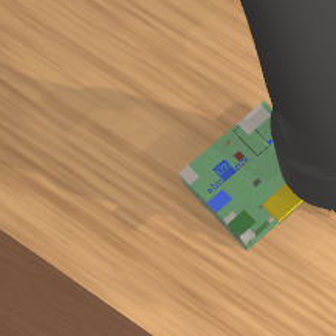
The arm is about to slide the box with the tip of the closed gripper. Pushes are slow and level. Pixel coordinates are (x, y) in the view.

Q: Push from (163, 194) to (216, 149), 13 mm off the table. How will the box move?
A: It slides, and turns clockwise by about 30° (seen from above).
